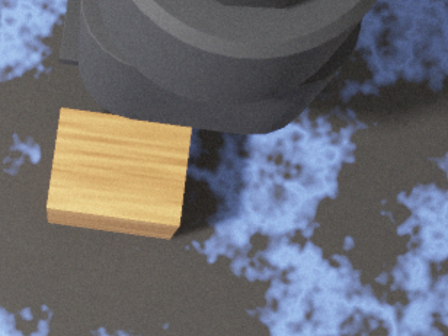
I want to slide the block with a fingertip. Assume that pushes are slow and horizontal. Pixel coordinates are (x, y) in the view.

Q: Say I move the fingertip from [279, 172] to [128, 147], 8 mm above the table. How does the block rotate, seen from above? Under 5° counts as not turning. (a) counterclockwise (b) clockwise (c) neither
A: a

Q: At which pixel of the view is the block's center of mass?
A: [117, 175]

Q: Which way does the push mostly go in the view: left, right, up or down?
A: left
